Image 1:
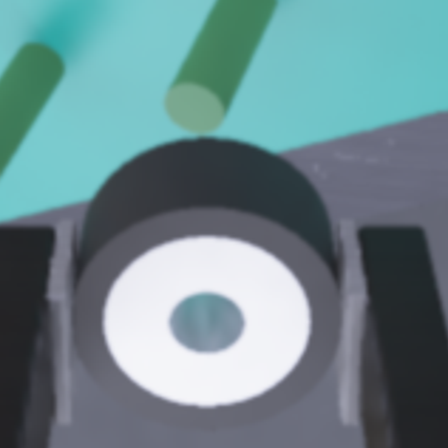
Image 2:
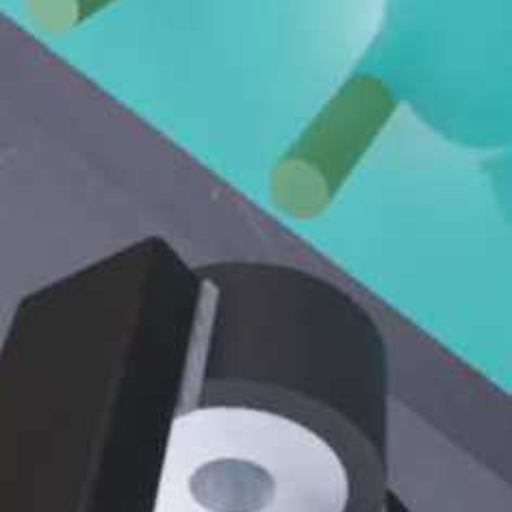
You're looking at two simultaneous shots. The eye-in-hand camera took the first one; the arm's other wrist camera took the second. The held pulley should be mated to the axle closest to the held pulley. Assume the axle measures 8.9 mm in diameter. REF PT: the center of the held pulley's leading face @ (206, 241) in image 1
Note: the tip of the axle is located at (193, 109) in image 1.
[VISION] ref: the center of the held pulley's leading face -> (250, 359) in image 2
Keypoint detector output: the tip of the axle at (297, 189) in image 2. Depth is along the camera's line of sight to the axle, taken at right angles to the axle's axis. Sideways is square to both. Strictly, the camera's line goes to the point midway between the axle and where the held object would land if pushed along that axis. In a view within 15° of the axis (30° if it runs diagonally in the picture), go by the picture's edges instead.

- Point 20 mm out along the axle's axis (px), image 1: (145, 205)
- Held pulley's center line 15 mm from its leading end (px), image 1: (206, 315)
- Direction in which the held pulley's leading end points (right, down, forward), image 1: [0.00, -0.41, 0.91]
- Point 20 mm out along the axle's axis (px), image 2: (230, 274)
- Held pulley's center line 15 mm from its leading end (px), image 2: (234, 475)
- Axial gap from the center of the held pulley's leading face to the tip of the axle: 23 mm
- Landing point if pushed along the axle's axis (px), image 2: (324, 250)
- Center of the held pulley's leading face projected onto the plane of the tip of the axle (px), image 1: (257, 126)

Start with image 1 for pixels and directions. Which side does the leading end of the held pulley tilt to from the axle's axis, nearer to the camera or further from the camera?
Further

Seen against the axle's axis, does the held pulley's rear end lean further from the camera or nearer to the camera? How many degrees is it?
Nearer, 16 deg

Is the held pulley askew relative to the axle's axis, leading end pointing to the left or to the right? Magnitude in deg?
Left, 13 deg

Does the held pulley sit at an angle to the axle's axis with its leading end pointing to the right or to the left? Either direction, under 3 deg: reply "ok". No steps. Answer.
Left

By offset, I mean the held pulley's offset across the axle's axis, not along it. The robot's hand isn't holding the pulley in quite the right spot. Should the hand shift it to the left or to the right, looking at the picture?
It should shift it to the left.

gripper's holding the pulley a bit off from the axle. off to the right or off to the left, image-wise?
to the right

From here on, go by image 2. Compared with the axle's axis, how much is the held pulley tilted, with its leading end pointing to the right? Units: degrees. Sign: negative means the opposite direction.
-21

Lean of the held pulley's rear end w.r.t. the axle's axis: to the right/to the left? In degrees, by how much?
Right, 21 deg
